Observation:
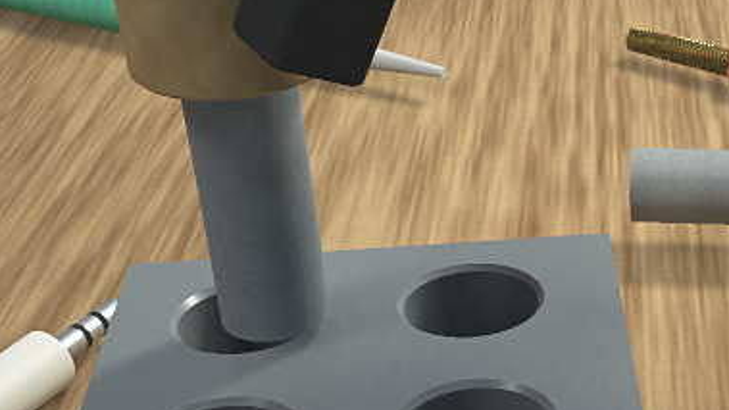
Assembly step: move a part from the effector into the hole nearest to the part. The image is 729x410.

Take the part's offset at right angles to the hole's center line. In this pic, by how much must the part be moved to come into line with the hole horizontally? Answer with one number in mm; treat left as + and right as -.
+3 mm

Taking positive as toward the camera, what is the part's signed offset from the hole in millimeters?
+4 mm

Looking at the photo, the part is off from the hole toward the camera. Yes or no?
Yes
